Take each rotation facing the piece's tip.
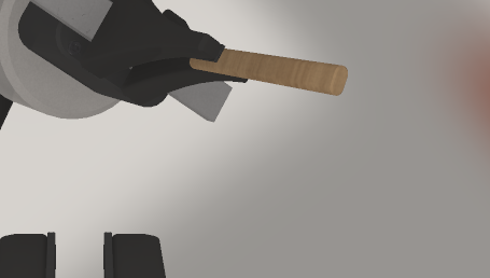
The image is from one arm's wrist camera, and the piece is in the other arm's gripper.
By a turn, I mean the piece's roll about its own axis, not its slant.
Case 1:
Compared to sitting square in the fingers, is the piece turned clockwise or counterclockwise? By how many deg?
11.0 deg counterclockwise

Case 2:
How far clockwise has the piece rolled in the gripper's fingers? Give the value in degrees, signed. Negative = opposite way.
-11.0
